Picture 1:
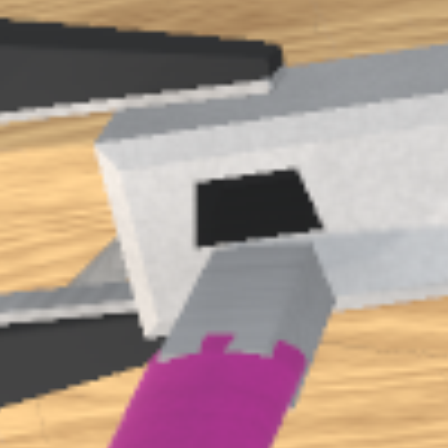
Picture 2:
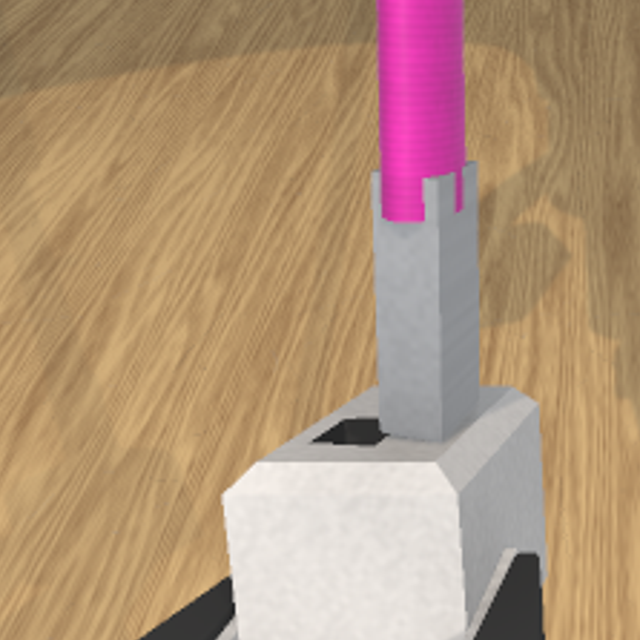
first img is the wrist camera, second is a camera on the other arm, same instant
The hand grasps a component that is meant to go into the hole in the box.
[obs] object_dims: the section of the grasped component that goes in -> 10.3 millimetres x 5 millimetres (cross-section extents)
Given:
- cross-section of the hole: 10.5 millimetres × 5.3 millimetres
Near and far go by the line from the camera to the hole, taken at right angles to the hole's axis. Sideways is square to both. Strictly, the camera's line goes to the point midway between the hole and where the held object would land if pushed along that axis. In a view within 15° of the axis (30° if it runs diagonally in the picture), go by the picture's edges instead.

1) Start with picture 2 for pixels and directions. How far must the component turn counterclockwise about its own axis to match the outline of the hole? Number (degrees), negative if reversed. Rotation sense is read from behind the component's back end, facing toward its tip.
3
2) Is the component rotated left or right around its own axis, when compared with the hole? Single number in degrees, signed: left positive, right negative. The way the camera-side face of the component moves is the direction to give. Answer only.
3
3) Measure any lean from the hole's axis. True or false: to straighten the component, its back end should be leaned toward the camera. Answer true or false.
false
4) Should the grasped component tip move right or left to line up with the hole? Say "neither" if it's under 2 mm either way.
left
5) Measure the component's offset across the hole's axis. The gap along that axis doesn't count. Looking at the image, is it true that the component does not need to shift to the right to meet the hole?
Yes
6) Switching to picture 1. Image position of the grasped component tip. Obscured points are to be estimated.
(269, 273)
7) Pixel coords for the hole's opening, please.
(253, 207)
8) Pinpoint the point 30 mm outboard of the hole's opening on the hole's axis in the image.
(198, 342)
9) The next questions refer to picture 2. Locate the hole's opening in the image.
(361, 430)
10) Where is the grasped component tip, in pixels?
(429, 419)
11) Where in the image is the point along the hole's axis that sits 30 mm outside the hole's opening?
(325, 23)
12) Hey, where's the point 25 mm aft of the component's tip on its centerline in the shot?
(422, 86)
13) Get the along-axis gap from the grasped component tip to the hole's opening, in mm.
0.8 mm
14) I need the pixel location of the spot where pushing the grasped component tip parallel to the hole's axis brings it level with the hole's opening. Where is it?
(430, 429)
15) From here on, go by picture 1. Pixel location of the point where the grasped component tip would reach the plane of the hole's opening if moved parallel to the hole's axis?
(270, 270)
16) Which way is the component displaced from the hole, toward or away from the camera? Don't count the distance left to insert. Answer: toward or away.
away
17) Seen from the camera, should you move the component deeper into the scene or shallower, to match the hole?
Shallower
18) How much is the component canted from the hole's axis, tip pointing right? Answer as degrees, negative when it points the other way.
2
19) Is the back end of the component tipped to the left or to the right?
left
